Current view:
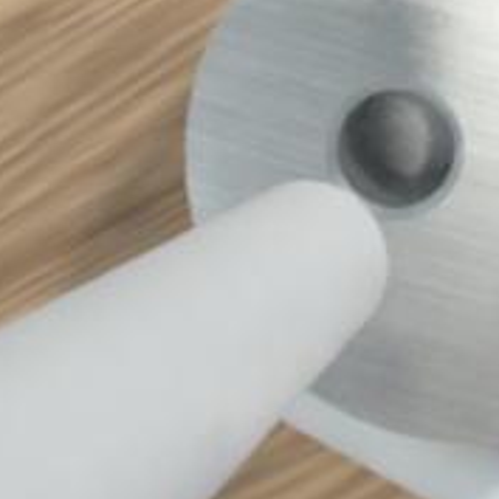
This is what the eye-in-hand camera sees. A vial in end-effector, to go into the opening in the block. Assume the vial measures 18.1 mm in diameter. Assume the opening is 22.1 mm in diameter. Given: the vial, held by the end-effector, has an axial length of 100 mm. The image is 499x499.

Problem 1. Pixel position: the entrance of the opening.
(394, 150)
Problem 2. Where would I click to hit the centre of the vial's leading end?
(309, 261)
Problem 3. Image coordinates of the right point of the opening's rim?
(454, 150)
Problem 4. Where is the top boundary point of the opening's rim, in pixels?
(394, 90)
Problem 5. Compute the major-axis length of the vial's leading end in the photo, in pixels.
149 px
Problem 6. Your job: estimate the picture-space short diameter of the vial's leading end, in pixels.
143 px
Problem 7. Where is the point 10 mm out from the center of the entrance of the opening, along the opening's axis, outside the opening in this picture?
(388, 156)
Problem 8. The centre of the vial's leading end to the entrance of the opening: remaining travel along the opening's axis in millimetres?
Hard to tell from nearly end-on: roughly 84 to 108 mm. A side view would settle it.
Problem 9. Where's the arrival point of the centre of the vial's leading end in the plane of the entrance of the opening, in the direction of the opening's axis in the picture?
(394, 158)
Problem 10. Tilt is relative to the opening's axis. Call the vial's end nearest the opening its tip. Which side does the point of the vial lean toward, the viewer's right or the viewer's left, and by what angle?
The viewer's right, 6.2°
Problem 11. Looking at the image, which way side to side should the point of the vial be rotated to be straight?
Left
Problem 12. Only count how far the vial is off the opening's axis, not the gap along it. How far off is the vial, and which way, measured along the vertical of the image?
1.5 mm toward the bottom
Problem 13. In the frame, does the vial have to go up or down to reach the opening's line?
It has to go up in the frame.
